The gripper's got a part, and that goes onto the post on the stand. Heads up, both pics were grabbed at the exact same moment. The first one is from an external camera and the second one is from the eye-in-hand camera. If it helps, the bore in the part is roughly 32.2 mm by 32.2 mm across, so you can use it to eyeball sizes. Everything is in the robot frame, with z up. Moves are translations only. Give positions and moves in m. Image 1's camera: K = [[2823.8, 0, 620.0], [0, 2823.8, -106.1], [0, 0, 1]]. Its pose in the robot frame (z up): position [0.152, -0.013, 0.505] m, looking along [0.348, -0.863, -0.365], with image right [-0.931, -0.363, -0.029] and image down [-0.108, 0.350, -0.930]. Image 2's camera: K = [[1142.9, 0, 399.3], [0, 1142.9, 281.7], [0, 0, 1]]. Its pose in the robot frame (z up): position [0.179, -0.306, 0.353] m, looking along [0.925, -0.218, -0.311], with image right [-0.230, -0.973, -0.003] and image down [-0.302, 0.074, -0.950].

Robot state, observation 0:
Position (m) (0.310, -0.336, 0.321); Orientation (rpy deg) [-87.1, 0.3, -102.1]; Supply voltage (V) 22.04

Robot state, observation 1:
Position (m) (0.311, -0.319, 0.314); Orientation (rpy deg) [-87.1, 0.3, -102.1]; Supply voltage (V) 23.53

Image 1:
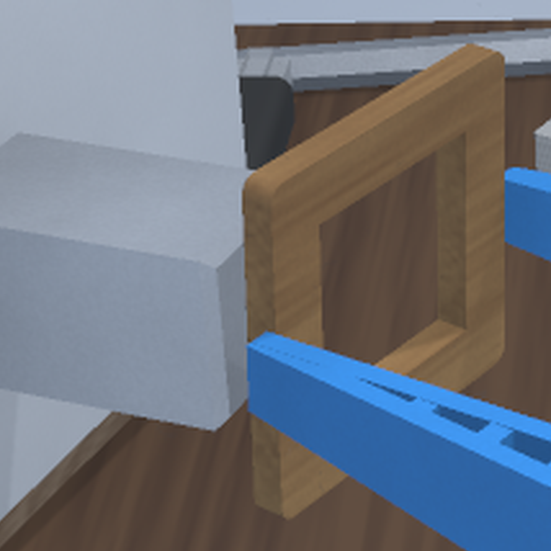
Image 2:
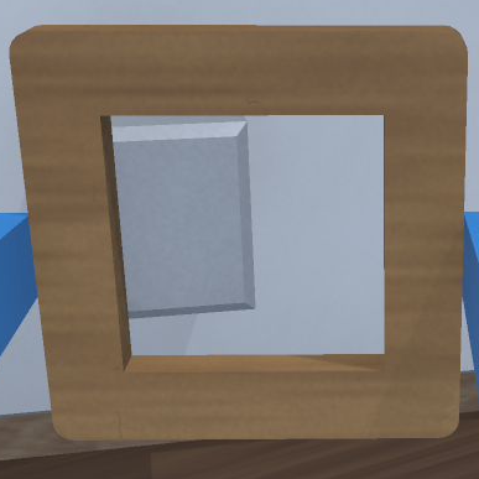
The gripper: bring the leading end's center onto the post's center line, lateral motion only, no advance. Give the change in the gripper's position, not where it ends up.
(0.000, 0.012, -0.001)
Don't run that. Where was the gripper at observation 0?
(0.310, -0.336, 0.321)
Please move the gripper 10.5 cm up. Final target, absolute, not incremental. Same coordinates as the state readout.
(0.311, -0.319, 0.419)
